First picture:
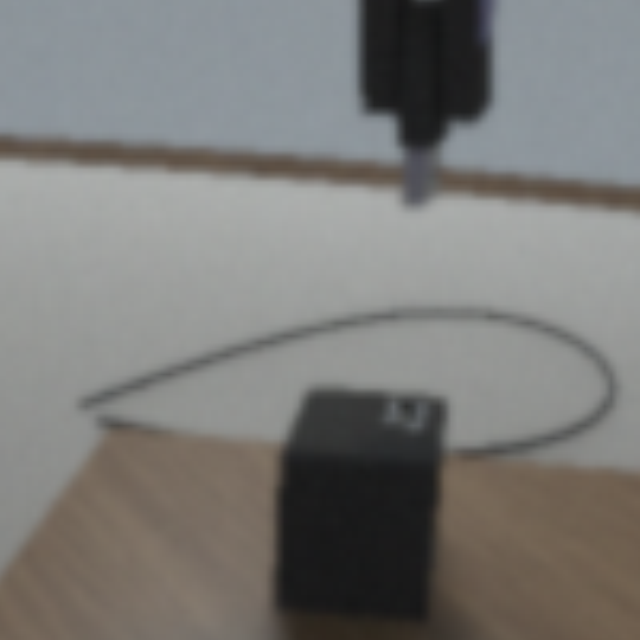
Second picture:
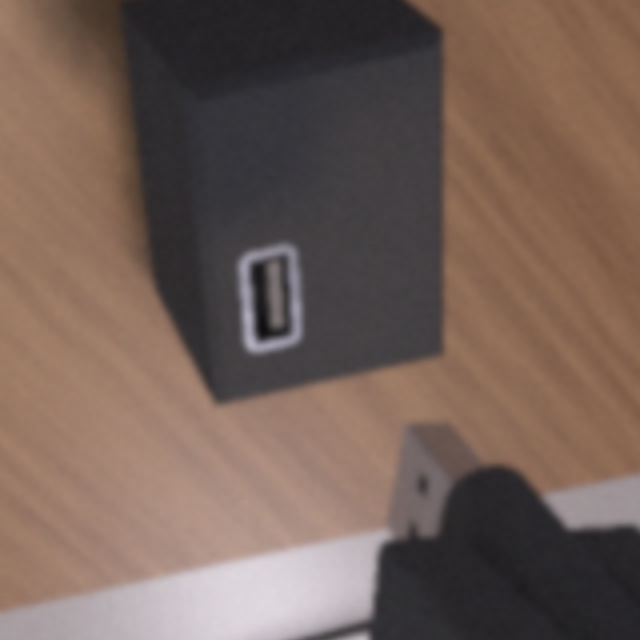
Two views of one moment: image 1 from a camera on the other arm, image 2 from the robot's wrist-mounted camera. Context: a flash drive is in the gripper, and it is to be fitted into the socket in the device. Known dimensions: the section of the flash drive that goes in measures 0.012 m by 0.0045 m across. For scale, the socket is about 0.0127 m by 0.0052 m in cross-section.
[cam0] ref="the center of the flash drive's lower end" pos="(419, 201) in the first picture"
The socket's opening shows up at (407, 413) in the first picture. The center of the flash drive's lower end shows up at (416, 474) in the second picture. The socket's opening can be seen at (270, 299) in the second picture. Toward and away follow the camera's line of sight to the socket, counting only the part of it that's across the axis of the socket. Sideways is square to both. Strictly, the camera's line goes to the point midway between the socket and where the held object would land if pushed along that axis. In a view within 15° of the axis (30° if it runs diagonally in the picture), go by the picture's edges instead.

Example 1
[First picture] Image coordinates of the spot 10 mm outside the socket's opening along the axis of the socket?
(410, 366)
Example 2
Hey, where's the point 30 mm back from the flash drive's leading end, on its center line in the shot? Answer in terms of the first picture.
(428, 48)
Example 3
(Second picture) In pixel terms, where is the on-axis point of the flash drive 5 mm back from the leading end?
(438, 503)
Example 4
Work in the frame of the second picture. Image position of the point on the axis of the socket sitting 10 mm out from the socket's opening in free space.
(298, 340)
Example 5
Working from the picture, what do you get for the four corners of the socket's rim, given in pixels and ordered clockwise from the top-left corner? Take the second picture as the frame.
(246, 260), (288, 251), (294, 337), (253, 346)
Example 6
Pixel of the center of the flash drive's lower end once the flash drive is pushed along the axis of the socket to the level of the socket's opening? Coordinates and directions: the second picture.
(266, 255)
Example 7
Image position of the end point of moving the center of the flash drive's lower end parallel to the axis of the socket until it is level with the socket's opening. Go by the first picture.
(405, 423)
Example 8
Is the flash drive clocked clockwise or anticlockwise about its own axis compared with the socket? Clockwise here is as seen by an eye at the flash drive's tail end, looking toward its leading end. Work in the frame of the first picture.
Clockwise
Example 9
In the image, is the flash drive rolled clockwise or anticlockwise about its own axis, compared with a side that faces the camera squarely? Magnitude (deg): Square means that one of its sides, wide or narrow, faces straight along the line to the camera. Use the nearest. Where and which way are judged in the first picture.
Unclear from this view: somewhere between 50.0 deg clockwise and 2.0 deg clockwise. A closer look or another angle would help.
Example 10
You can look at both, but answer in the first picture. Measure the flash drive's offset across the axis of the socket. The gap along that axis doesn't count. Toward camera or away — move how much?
6.5 mm away from the camera.
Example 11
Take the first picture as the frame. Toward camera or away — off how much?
6.5 mm toward the camera.
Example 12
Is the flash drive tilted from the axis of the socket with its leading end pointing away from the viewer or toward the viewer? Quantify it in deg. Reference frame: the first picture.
Away, 3.1 deg
